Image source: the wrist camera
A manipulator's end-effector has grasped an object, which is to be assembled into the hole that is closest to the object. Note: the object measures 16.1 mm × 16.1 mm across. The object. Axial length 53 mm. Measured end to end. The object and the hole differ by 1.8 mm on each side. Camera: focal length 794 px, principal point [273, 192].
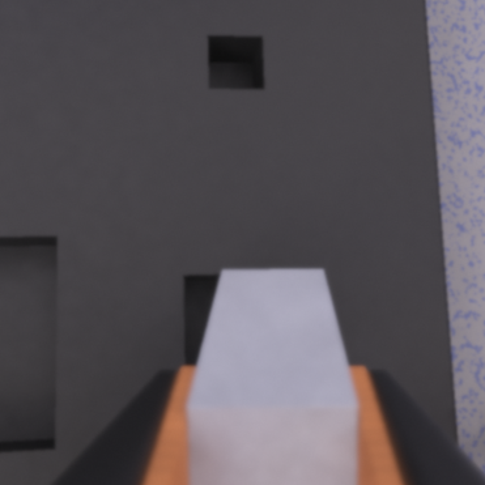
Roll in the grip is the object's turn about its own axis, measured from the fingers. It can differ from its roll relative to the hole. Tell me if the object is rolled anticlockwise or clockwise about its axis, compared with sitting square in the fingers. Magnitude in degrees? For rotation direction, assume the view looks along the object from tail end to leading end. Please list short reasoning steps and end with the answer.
Across its leading end, its midline runs from [223, 318] to [323, 317]
Square in the fingers, that would run from [223, 318] to [323, 318]
So it's rolled about 1° anticlockwise
So: Anticlockwise, 1 degree
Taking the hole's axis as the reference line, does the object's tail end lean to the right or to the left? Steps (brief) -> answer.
Leading end at [273, 318]
50 mm back along its center line: [273, 471]
If it were straight, that would be at [350, 307]
The difference has a component of 72.1 px to the left
At about 9.83 px/mm, that's 72.1 / 9.83 = 7.3 mm
Its tail end leans asin(7.3 / 50) = 8° that way, so its leading end points to the right
So: Left
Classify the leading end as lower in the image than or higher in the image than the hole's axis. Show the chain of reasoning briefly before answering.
Leading end at [273, 318], hole at [244, 333]
Gap along the axis ≈ 4.7 mm
Pushed straight in, it lands at [268, 318]
Its miss has a component of 14.5 px toward the top of the picture
Scale that way ≈ 6.09 px/mm
Offset = 14.5 / 6.09 = 2.4 mm
So: Higher
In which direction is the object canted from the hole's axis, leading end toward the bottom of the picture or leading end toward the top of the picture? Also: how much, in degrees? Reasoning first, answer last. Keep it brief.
Leading end at [273, 318]
50 mm back along its center line: [273, 471]
If it were straight, that would be at [350, 307]
The difference has a component of 165.2 px toward the bottom of the picture
At about 10.31 px/mm, that's 165.2 / 10.31 = 16.0 mm
Its tail end leans asin(16.0 / 50) = 19° that way, so its leading end points toward the top of the picture
So: Up, 19 degrees
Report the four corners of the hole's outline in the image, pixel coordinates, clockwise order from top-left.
[183, 274], [300, 272], [305, 391], [185, 397]
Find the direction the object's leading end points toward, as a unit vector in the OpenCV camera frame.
[0.00, -0.15, 0.99]
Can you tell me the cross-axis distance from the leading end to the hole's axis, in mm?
4.8 mm
